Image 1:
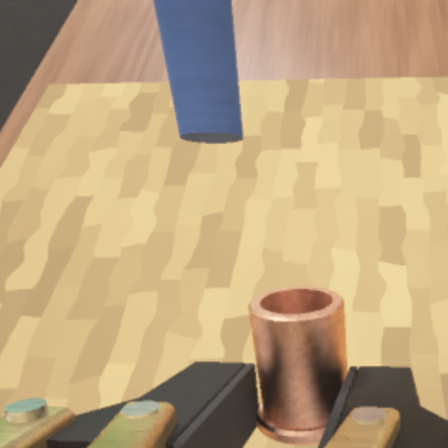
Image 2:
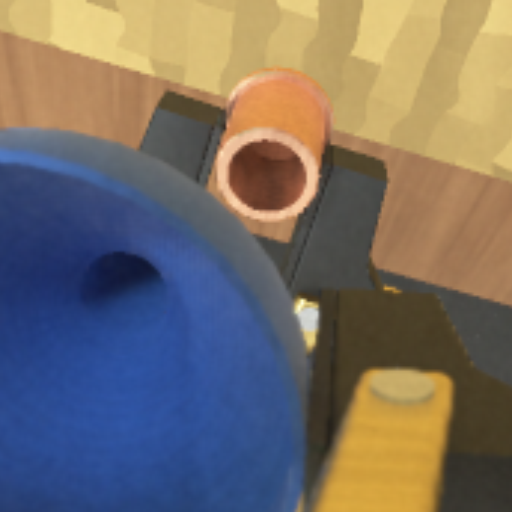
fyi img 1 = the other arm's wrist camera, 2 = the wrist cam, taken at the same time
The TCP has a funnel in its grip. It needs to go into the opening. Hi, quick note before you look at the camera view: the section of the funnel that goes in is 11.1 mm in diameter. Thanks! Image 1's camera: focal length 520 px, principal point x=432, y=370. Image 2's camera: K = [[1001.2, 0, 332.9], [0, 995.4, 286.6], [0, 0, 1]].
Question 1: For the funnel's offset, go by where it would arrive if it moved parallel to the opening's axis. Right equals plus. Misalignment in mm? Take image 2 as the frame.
-10.4 mm
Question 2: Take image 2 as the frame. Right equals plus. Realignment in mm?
10.4 mm
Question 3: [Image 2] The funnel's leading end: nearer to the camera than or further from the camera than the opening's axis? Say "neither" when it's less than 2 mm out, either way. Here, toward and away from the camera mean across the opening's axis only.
neither
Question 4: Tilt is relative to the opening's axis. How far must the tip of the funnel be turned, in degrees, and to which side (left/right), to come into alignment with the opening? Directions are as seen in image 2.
4.1 degrees, left
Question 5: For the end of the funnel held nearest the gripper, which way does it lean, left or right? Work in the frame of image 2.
left
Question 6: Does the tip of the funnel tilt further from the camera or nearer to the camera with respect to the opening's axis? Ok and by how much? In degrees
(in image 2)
Further, 14.0°
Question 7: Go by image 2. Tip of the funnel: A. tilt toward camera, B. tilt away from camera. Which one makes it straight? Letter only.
A
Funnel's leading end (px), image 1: x=212, y=138
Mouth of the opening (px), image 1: x=296, y=300
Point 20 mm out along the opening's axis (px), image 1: x=284, y=178
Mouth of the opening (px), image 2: x=266, y=176
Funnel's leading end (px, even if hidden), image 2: x=173, y=231
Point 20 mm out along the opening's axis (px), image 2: x=253, y=238
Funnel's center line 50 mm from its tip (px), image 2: x=63, y=372
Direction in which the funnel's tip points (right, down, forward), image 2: [0.03, -0.29, 0.96]
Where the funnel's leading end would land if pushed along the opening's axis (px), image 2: x=202, y=153
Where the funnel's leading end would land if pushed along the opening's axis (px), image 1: x=237, y=298
